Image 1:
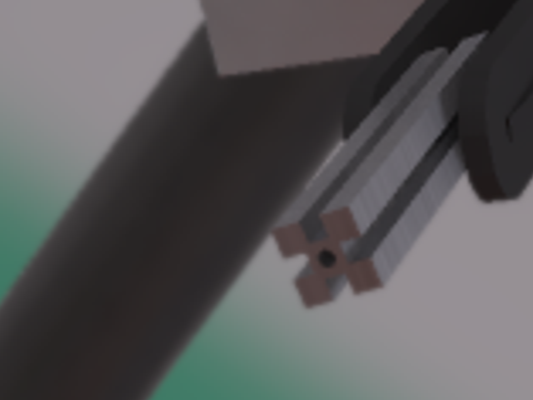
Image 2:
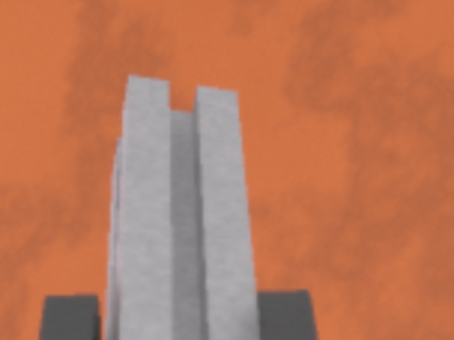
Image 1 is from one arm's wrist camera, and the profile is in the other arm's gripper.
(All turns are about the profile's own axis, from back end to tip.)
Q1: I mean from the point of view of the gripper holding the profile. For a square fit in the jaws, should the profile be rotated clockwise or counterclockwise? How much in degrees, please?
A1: 10° counterclockwise
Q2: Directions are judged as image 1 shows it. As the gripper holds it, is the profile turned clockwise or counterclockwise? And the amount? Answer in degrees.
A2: 10° counterclockwise
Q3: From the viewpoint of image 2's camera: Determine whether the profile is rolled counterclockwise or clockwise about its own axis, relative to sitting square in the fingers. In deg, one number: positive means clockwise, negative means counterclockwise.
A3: +10
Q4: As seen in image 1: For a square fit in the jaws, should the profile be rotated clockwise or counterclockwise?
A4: clockwise
